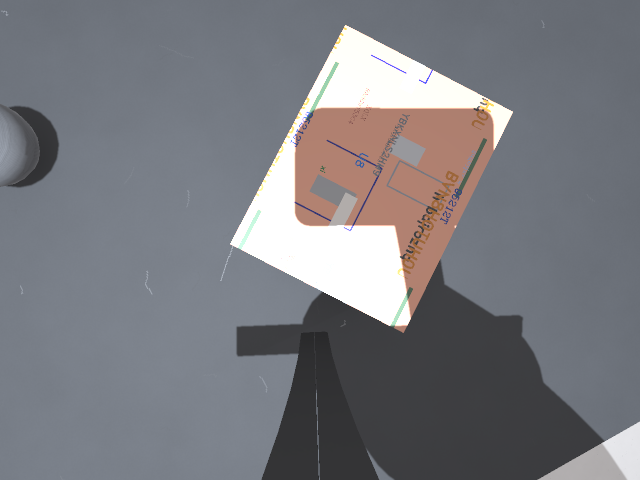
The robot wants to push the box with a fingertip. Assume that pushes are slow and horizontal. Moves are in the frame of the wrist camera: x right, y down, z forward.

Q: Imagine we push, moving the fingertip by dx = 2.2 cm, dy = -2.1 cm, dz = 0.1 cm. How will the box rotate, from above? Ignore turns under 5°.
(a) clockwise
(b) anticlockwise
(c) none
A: b

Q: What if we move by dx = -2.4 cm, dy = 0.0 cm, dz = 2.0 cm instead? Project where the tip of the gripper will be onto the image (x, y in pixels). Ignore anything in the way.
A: (254, 324)

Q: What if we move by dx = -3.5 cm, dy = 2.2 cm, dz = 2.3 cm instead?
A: (228, 376)

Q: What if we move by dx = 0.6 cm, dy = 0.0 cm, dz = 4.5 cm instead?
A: (328, 310)

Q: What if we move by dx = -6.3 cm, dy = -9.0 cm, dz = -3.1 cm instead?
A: (56, 8)

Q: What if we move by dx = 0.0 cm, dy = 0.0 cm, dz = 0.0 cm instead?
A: (314, 338)

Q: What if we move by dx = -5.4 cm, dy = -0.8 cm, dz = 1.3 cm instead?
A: (172, 306)

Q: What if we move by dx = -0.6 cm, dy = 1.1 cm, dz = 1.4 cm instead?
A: (299, 356)

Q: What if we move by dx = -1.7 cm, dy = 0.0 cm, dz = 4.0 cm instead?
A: (277, 312)
